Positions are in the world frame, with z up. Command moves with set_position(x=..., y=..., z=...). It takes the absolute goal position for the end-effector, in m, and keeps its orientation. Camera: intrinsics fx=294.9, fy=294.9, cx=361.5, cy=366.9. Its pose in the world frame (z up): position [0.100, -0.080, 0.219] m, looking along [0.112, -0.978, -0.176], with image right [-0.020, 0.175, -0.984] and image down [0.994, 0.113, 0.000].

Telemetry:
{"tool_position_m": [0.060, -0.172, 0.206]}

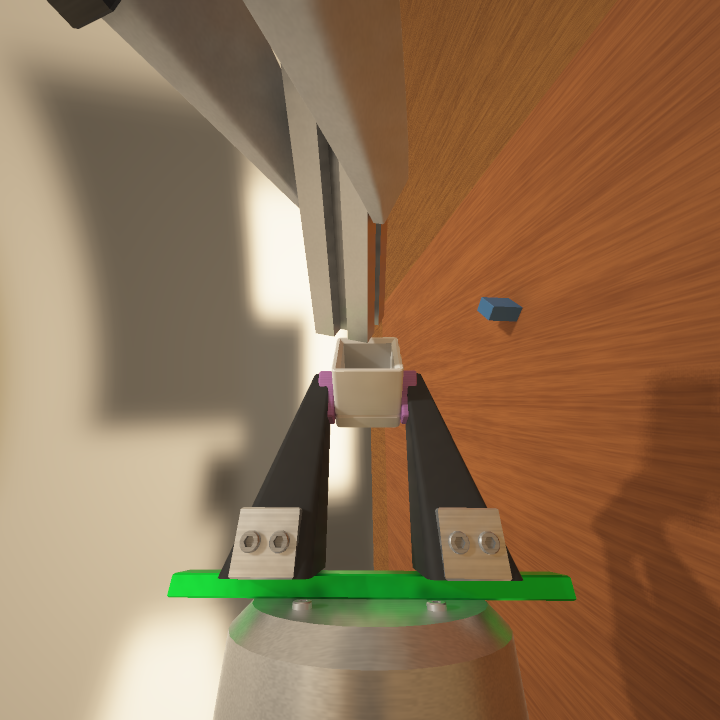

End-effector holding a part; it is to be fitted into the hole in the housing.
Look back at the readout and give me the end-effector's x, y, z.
[0.060, -0.172, 0.206]
